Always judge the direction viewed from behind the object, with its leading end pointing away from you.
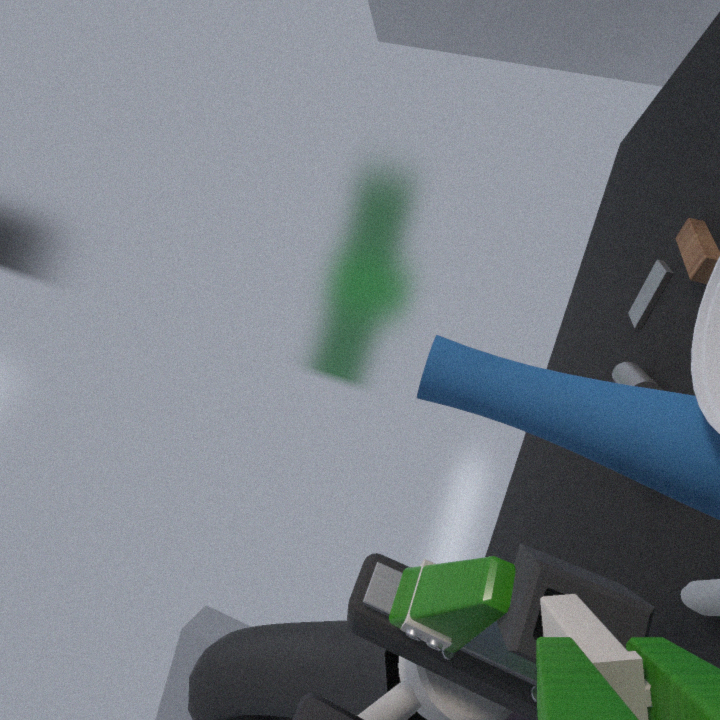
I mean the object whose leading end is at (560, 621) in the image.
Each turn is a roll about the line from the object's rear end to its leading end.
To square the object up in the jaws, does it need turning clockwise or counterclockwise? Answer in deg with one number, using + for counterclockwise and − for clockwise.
-5.0
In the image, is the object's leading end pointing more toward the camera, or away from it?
Away
